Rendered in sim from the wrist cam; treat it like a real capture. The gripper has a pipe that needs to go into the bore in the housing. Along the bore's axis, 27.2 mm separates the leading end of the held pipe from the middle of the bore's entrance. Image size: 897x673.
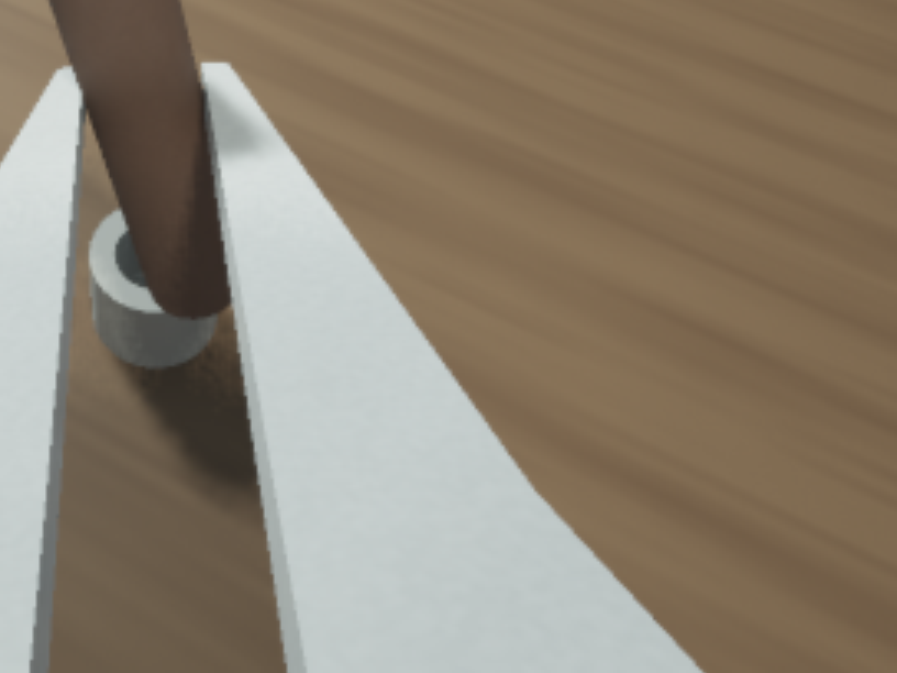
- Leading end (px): (196, 275)
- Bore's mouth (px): (155, 254)
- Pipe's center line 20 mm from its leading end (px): (163, 163)
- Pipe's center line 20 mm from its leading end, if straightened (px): (202, 161)
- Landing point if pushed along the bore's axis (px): (189, 397)
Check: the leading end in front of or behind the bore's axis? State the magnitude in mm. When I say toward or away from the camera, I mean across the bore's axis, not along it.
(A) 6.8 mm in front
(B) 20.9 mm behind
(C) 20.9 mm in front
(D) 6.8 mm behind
C
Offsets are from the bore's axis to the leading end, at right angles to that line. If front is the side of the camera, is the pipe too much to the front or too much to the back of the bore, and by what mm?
Too much to the front, 20.9 mm.
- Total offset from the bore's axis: 21.4 mm
